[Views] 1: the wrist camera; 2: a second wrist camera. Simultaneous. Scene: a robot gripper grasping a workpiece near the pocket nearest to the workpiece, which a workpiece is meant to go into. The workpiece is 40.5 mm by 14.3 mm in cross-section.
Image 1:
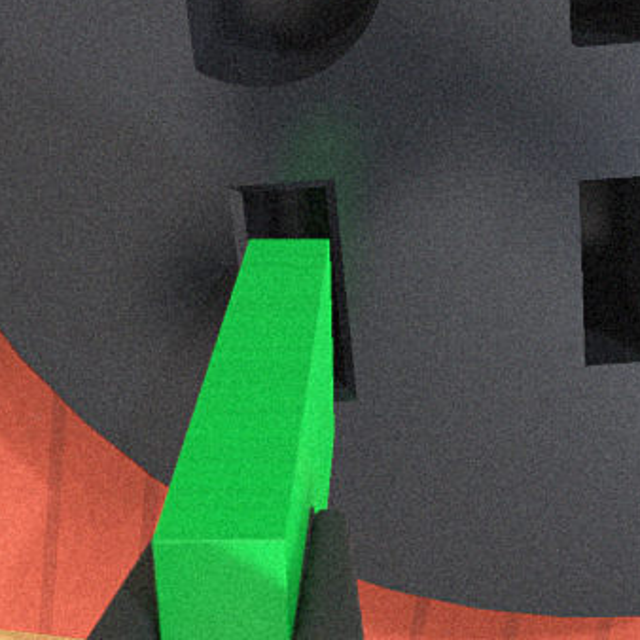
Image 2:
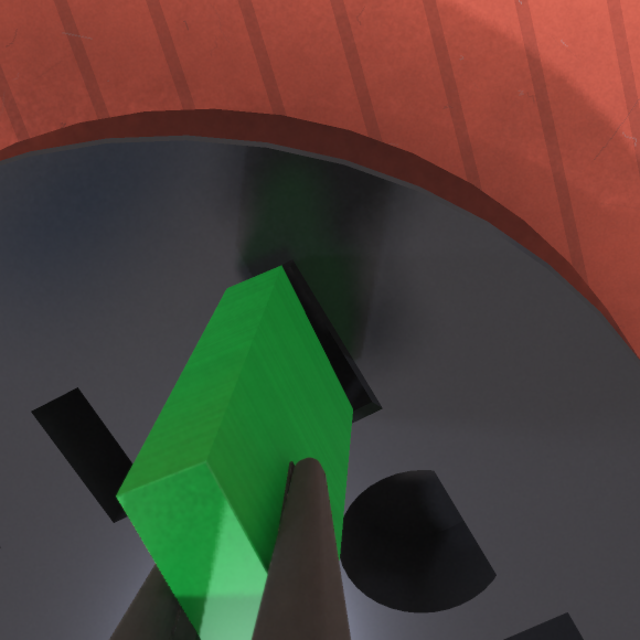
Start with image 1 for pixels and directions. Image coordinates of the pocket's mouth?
(294, 296)
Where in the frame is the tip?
(293, 339)
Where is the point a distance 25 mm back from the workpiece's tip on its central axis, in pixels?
(280, 409)
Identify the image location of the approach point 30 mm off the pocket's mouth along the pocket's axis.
(277, 368)
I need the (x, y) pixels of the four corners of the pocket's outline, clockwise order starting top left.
(240, 196), (324, 189), (346, 392), (266, 397)
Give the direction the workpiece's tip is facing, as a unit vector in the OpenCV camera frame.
[-0.01, -0.34, 0.94]
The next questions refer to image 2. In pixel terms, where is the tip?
(291, 349)
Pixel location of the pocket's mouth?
(304, 353)
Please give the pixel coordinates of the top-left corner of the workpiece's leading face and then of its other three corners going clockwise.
(226, 288), (281, 265), (353, 409), (300, 430)
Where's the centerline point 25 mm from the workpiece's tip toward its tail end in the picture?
(278, 398)
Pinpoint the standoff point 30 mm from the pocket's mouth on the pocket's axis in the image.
(293, 414)
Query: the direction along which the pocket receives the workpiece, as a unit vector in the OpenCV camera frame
[0.00, -0.30, 0.95]
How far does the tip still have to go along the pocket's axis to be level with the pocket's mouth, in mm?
7.7 mm
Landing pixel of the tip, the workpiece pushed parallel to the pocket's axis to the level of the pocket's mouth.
(294, 336)
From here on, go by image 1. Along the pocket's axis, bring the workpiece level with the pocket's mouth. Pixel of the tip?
(297, 321)
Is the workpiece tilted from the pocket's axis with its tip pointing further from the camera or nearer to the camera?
Nearer
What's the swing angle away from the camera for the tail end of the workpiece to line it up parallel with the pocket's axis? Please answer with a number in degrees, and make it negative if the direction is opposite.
-2
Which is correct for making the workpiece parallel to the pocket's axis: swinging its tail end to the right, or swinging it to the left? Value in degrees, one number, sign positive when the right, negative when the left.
-1
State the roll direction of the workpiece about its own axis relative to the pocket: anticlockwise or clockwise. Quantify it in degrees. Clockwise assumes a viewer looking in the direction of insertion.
5 deg clockwise
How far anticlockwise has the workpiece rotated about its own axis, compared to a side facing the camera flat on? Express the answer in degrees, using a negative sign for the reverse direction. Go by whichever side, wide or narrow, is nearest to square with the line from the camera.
+11
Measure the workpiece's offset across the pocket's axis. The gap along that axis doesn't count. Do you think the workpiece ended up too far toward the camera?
No
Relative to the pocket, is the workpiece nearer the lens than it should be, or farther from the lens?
Farther
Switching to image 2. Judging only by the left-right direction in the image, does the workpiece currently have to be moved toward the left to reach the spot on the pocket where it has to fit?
No
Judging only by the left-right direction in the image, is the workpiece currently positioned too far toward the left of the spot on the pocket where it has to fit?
Yes
